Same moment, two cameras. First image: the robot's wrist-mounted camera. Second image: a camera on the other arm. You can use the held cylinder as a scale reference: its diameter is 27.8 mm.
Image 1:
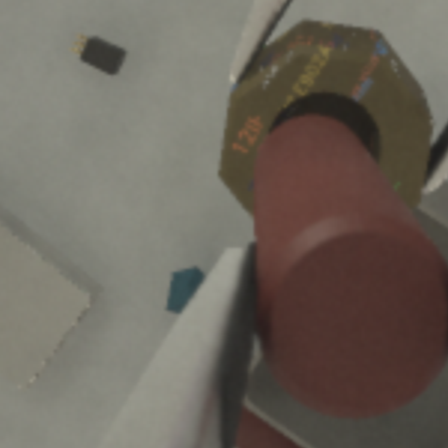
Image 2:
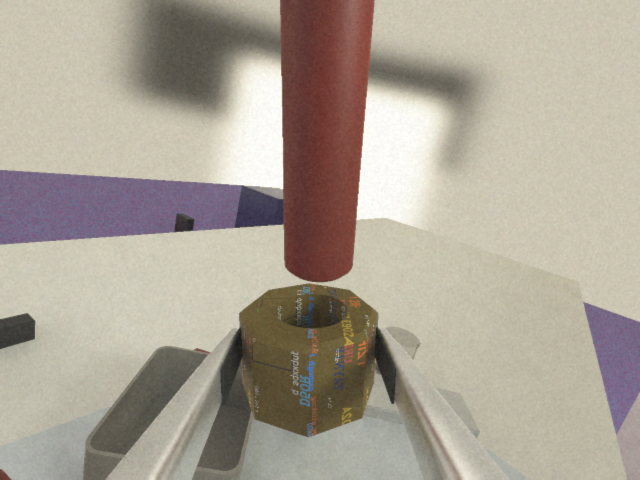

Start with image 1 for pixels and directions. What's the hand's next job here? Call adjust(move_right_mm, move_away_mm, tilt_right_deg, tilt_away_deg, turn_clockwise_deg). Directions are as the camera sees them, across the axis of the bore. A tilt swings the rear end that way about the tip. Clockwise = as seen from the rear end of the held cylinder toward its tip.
adjust(2.9, 0.1, -4, 10, 0)
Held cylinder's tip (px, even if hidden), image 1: (311, 171)
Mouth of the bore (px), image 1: (323, 147)
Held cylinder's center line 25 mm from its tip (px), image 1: (317, 191)
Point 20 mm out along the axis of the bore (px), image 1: (322, 173)
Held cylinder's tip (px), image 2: (318, 266)
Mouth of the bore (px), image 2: (311, 309)
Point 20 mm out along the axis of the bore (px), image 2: (312, 264)
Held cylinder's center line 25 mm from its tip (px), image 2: (320, 209)
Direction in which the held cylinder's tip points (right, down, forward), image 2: [-0.03, 0.91, 0.42]
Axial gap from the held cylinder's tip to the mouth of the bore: 18.7 mm
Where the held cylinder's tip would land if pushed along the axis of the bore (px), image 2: (317, 307)
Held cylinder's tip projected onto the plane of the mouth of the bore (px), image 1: (313, 147)
